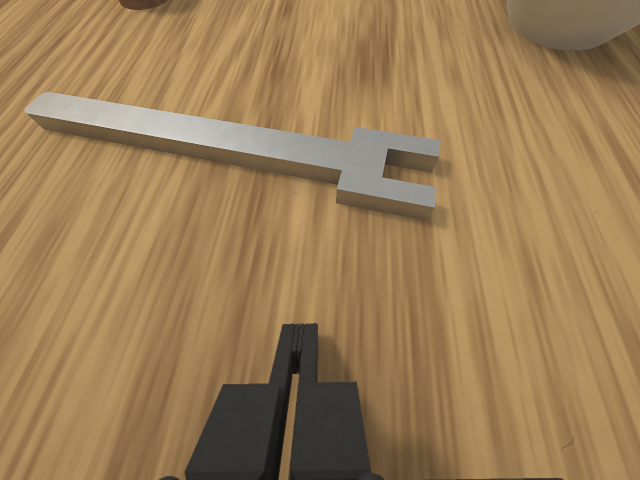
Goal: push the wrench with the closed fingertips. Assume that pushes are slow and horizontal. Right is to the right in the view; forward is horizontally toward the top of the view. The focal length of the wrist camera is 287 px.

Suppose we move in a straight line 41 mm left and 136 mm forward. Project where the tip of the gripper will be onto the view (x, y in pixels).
[242, 108]

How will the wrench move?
It slides, and turns counterclockwise by about 15° (seen from above).

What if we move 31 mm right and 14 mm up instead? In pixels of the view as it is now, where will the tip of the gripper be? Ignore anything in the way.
[384, 326]
